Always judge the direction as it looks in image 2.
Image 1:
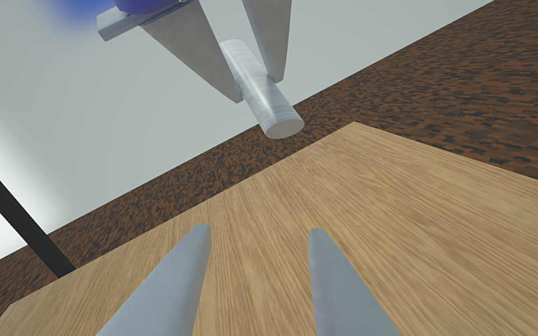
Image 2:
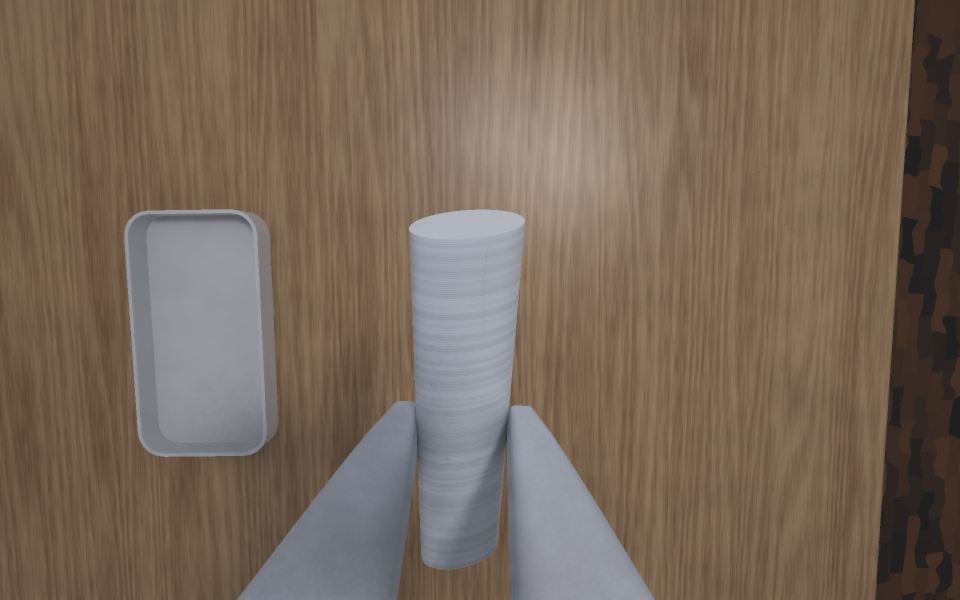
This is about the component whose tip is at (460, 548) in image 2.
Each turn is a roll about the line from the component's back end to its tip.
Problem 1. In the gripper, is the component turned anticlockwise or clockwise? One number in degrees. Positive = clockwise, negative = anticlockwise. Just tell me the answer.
-18

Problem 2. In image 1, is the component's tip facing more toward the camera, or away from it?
toward
